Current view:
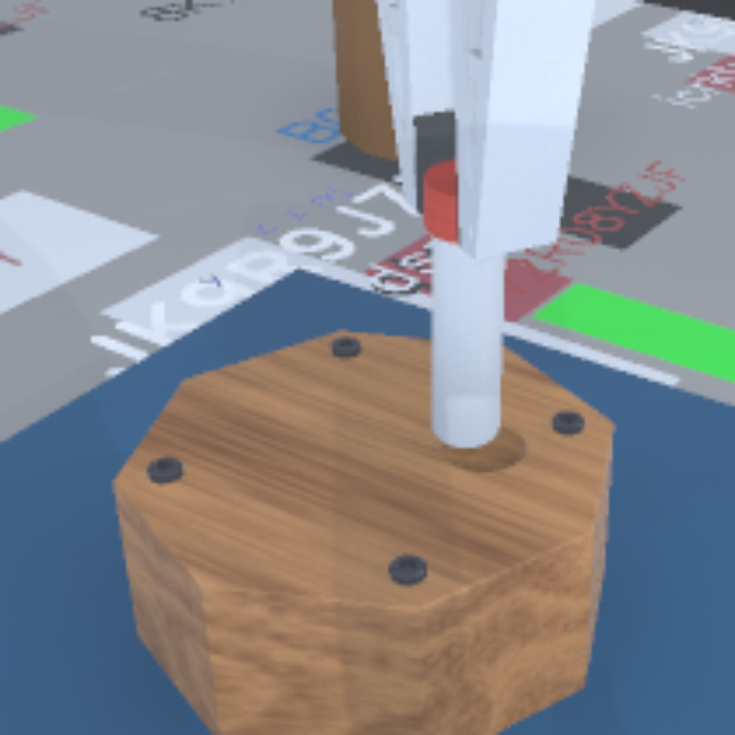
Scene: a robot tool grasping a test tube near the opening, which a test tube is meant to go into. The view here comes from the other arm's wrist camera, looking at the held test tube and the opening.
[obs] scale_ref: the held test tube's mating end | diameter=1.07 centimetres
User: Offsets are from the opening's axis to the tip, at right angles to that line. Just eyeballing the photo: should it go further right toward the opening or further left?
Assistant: It should go further right.
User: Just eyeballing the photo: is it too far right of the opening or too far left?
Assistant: It's too far left.
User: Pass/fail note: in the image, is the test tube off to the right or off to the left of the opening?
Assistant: Off to the left
